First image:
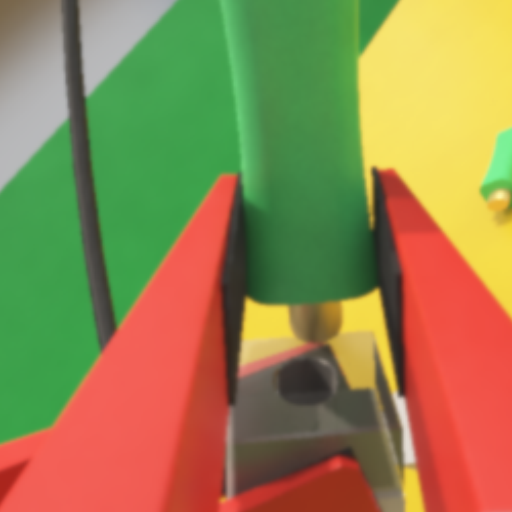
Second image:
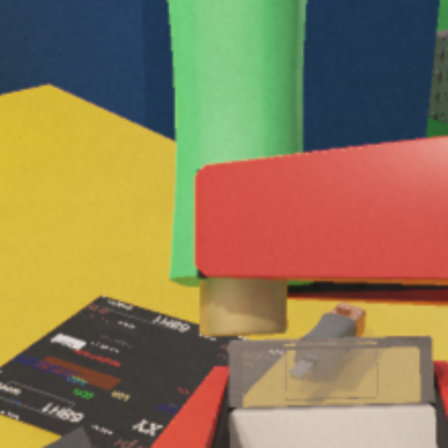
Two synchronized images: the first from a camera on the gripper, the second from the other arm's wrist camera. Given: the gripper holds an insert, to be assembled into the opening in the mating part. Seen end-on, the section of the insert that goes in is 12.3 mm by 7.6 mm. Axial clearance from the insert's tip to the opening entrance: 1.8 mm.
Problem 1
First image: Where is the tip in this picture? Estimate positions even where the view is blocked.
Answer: (316, 324)
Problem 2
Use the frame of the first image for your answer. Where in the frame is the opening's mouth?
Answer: (305, 379)
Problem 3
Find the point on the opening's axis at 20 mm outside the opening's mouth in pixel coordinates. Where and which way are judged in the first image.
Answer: (299, 233)
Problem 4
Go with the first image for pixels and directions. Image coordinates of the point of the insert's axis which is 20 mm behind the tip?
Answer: (305, 188)
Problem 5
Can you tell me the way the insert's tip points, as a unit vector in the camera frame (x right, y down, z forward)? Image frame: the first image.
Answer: [0.07, 0.97, 0.22]
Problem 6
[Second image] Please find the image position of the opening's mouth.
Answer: (330, 343)
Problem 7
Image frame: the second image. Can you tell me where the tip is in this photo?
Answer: (243, 334)
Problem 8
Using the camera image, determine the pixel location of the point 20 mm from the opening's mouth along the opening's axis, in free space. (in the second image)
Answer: (327, 200)
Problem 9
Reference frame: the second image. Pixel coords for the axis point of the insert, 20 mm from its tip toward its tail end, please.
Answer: (241, 192)
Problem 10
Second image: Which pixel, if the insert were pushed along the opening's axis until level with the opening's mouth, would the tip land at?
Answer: (244, 347)
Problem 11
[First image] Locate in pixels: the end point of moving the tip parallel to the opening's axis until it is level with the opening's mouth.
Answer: (317, 336)
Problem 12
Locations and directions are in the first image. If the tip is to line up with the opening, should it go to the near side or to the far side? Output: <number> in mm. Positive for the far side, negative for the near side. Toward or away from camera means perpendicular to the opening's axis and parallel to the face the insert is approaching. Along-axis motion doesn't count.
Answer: -12.2
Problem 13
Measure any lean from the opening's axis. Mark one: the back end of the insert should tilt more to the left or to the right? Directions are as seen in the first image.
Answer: right
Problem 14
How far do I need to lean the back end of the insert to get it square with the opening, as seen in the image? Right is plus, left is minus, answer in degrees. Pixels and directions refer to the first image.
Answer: 2°
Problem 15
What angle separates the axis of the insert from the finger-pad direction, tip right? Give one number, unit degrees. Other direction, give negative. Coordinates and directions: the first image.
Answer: +2
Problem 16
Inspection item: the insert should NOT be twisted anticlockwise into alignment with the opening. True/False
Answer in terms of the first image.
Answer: False
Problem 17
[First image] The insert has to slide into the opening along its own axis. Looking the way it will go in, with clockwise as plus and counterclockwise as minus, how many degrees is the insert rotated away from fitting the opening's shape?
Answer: +4°
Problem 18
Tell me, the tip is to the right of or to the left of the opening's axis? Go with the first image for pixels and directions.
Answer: right
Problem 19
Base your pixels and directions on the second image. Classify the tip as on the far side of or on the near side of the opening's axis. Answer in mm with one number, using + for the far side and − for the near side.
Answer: +3.0
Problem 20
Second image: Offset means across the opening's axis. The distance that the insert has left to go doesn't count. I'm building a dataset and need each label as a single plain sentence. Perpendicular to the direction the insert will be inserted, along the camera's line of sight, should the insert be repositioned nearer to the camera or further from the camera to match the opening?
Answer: It should be repositioned nearer to the camera.
